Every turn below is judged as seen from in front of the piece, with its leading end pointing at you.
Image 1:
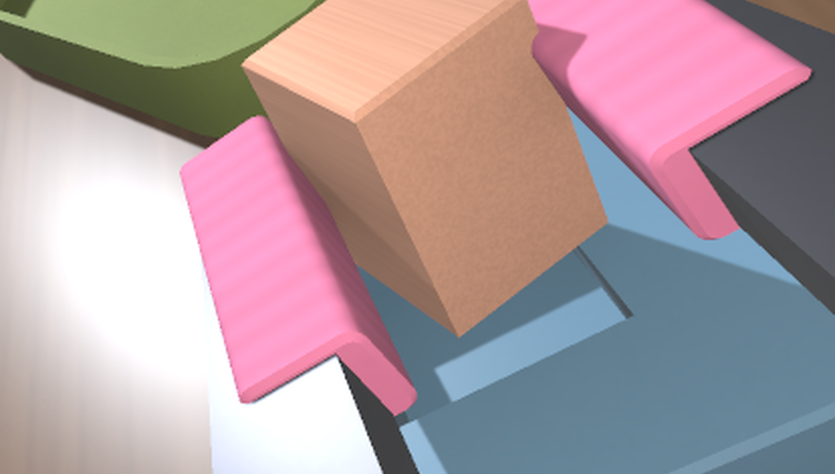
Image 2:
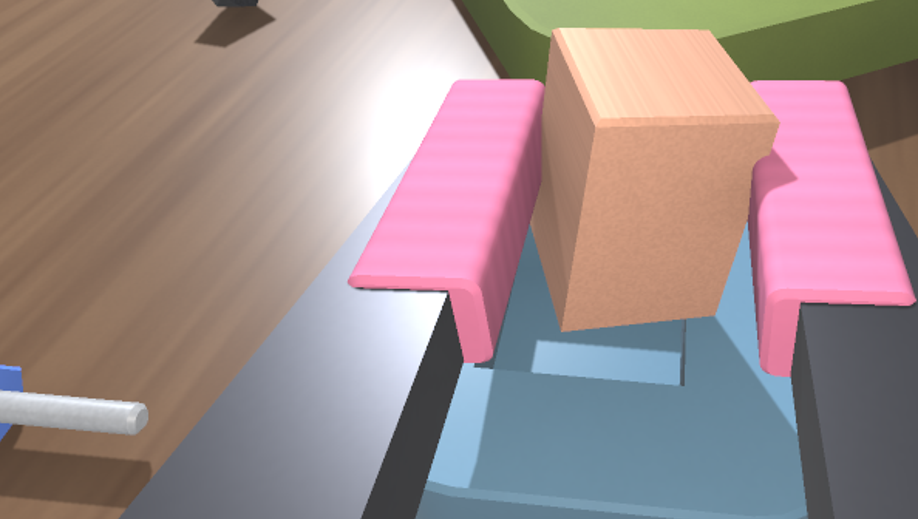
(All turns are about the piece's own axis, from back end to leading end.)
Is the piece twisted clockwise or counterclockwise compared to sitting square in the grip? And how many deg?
Clockwise, 21°

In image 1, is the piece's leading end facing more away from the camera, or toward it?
Away
